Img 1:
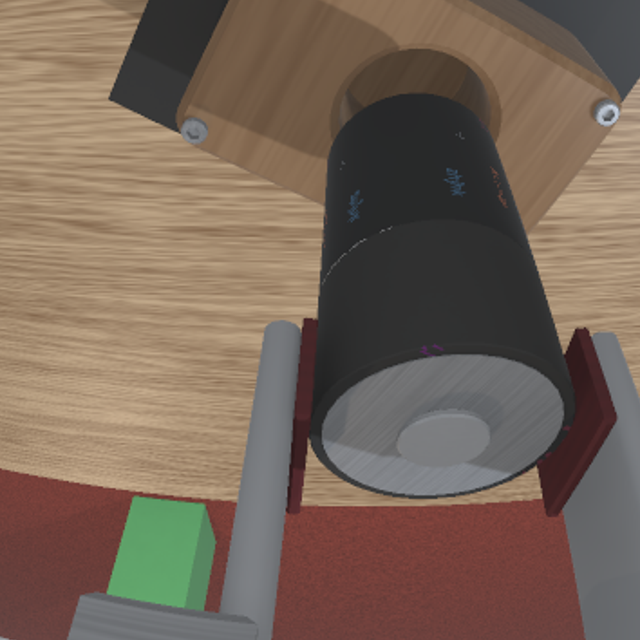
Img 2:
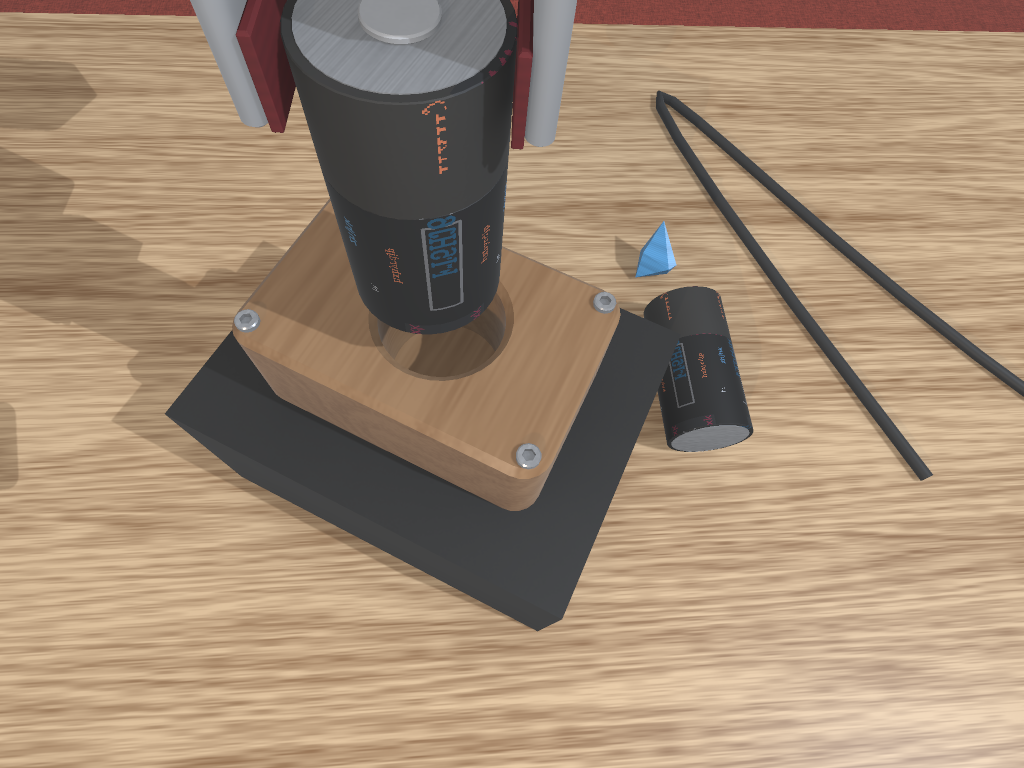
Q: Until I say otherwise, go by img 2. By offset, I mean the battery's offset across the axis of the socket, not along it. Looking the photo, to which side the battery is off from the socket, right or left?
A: Left
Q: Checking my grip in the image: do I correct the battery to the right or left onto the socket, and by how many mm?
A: Right, 2.2 mm
